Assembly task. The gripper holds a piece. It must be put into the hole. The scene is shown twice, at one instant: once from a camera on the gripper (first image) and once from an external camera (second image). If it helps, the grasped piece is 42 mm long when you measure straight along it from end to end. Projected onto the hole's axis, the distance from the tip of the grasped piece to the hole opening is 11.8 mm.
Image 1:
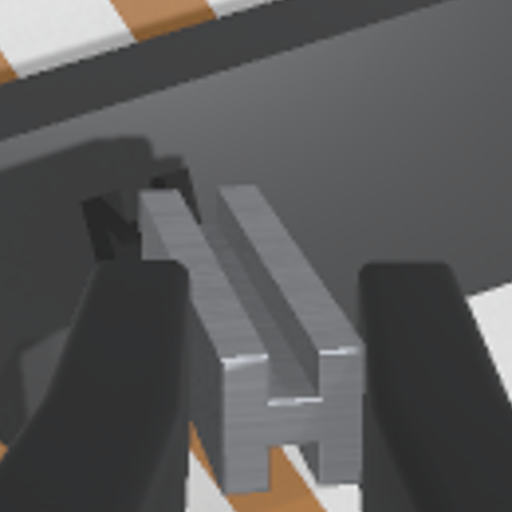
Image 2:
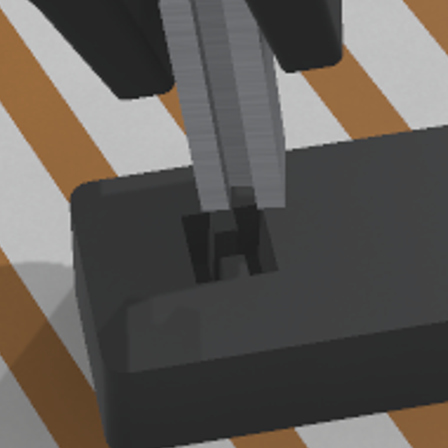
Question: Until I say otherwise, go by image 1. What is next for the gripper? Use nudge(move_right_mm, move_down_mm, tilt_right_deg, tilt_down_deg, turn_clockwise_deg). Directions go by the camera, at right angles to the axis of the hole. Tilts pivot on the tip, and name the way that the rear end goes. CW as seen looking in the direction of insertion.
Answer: nudge(-1.5, 2.4, 7, -2, -13)
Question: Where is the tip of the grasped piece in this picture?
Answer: [198, 243]
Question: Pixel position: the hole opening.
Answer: [148, 237]
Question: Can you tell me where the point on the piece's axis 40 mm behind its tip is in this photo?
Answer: [288, 412]
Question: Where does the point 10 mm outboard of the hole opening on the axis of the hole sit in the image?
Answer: [177, 265]
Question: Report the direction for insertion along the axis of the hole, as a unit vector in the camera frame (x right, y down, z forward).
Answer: [-0.30, -0.29, 0.91]
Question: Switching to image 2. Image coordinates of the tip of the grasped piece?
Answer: [244, 175]
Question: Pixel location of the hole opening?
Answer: [229, 243]
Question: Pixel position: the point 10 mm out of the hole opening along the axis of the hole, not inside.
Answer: [231, 198]
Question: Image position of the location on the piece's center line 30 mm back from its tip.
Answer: [218, 29]
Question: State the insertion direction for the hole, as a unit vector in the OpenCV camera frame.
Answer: [0.03, 0.49, 0.87]
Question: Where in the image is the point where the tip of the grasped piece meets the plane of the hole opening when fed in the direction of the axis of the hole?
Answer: [241, 228]
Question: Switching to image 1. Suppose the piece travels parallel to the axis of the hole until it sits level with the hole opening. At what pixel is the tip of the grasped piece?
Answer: [162, 211]
